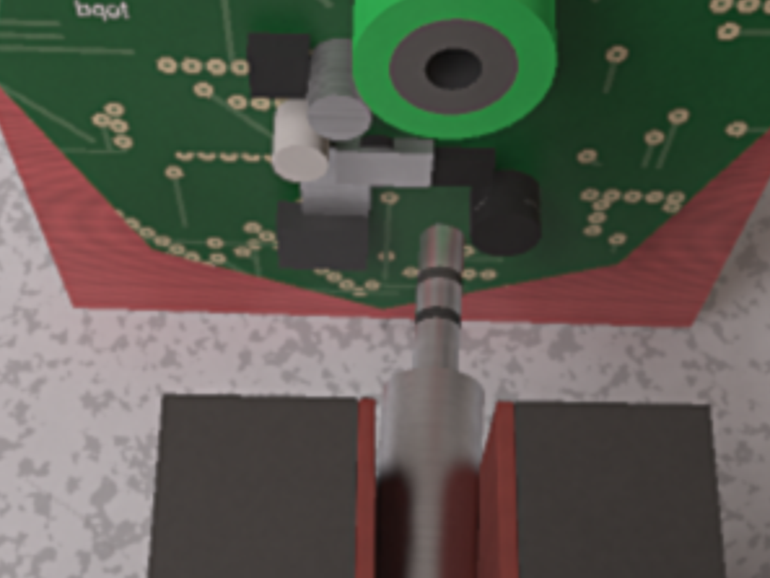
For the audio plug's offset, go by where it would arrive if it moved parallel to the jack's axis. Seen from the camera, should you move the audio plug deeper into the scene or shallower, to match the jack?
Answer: Shallower

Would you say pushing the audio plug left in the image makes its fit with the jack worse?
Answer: Yes

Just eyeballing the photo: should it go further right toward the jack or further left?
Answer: It should go further right.

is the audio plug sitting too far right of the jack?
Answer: no

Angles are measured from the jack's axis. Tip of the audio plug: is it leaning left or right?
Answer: Right.

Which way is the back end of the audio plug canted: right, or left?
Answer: It's canted left.
